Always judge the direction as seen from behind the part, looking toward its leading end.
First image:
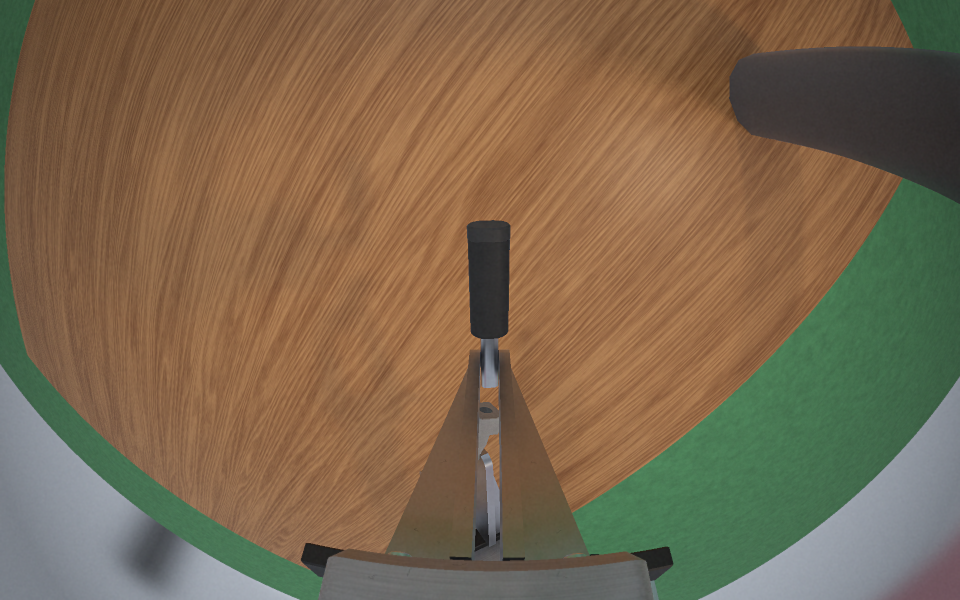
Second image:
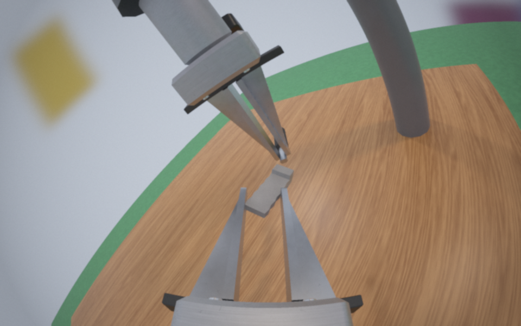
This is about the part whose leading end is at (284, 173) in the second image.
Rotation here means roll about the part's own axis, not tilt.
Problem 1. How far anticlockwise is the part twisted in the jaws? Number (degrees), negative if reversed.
-6.2
